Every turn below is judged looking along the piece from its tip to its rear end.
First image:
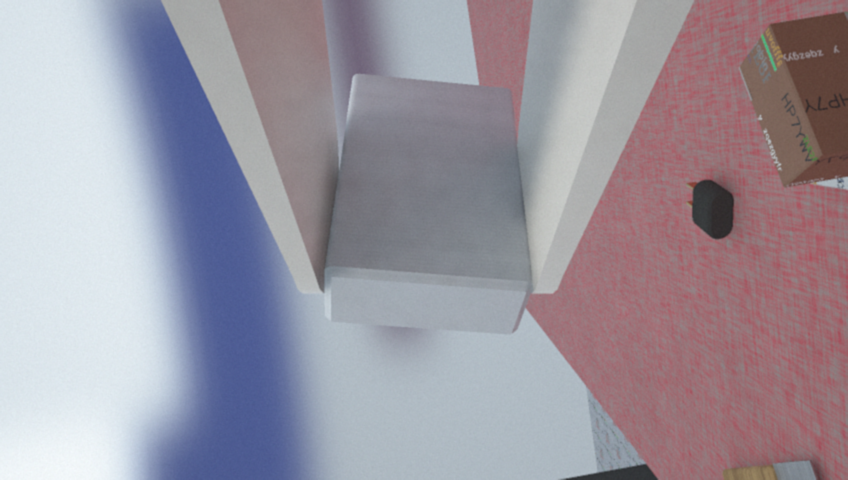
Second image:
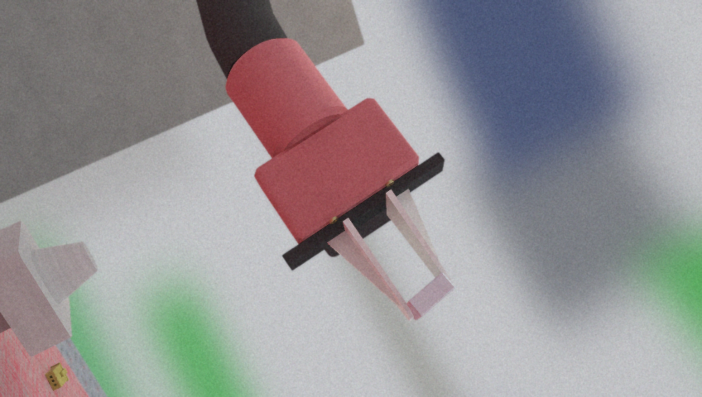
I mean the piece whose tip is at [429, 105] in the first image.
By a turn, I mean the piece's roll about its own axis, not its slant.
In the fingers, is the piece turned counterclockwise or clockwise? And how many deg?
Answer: 6° counterclockwise

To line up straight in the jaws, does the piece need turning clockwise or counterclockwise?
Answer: Clockwise

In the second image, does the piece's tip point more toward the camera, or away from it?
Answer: Toward
